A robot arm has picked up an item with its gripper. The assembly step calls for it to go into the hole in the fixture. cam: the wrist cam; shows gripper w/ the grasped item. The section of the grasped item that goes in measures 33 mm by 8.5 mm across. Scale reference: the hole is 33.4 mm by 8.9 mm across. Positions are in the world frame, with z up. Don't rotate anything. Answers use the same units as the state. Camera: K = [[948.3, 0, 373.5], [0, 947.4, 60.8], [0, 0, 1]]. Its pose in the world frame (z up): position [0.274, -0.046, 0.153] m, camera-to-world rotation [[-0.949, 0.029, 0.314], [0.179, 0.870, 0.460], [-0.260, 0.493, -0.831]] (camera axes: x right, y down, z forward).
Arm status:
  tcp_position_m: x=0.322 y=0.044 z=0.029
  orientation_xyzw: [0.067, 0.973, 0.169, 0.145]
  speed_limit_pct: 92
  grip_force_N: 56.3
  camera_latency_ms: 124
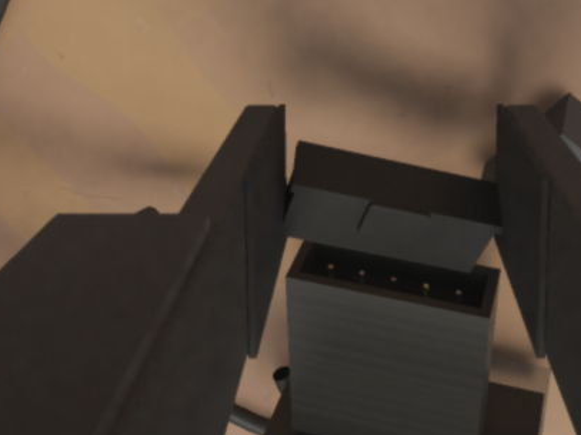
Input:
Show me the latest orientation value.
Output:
[0.067, 0.973, 0.169, 0.145]
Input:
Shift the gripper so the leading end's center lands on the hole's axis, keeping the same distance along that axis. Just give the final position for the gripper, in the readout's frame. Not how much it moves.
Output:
x=0.320 y=0.044 z=0.023
